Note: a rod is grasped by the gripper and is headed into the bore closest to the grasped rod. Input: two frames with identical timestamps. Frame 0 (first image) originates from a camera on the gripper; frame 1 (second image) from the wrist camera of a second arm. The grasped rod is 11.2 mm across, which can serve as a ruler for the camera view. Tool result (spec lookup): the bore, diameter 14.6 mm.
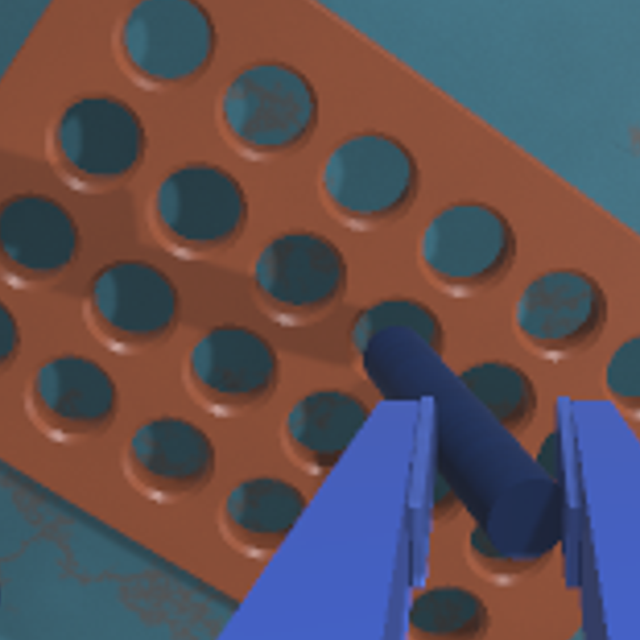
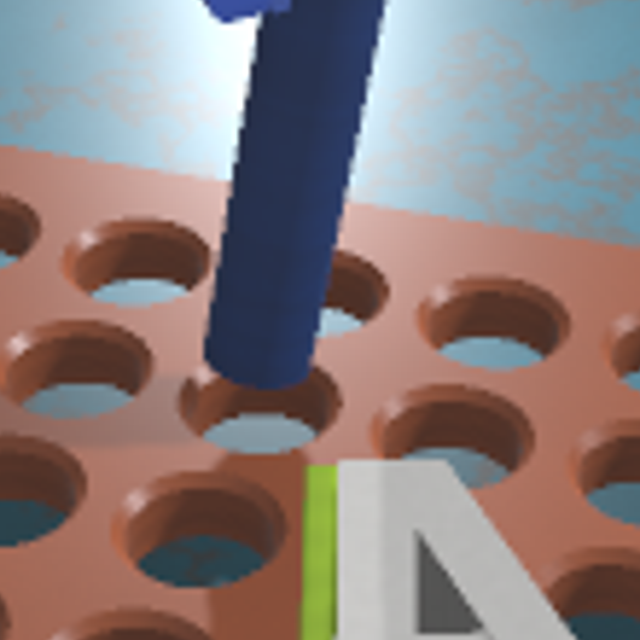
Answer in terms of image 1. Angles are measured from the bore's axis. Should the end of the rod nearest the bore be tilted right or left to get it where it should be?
right

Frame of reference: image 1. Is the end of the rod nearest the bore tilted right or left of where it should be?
left
